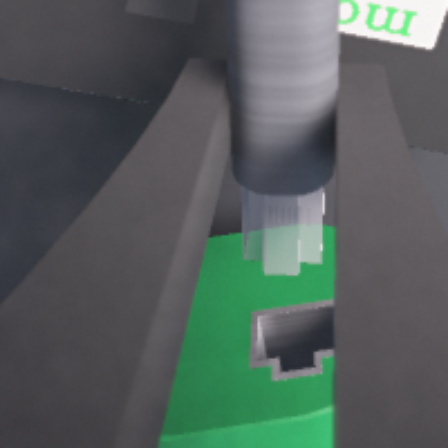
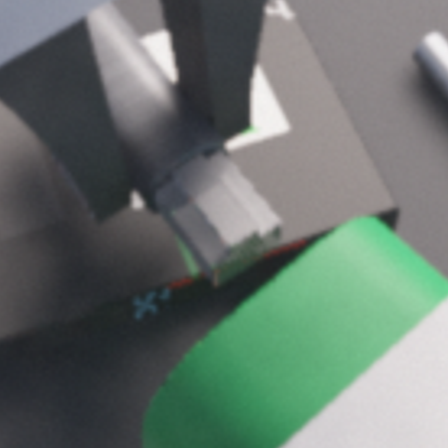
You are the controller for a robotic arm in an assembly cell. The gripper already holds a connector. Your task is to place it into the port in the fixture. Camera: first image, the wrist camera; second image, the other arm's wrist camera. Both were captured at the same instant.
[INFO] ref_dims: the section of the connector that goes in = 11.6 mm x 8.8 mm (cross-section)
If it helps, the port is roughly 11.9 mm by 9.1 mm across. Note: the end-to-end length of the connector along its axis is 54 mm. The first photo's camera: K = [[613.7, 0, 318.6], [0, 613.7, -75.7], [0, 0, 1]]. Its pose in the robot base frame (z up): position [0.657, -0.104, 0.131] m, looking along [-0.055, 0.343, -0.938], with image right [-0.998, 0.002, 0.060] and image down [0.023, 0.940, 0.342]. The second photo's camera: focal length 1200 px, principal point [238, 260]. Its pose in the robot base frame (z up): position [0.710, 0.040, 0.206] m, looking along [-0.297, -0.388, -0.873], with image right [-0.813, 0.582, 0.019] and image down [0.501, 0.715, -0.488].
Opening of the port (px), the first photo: [296, 332]
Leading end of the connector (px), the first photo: [284, 244]
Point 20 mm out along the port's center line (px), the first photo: [274, 232]
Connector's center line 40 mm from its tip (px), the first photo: [283, 11]
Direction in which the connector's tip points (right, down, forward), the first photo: [-0.02, 0.94, 0.34]
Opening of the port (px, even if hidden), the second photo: [308, 289]
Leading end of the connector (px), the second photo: [248, 255]
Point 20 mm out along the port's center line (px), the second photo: [206, 195]
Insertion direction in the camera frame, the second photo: [0.68, 0.64, -0.34]
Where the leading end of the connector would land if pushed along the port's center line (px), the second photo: [305, 308]
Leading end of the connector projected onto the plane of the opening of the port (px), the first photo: [295, 297]
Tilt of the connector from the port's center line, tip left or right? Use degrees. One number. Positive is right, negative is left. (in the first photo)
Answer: -9
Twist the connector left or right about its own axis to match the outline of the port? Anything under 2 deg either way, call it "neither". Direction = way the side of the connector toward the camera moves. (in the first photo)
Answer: Right
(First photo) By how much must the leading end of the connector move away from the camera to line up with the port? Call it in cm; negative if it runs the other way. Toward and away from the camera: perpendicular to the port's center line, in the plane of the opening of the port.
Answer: -0.56
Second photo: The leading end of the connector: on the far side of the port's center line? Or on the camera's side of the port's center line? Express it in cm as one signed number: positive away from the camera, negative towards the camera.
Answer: +0.53
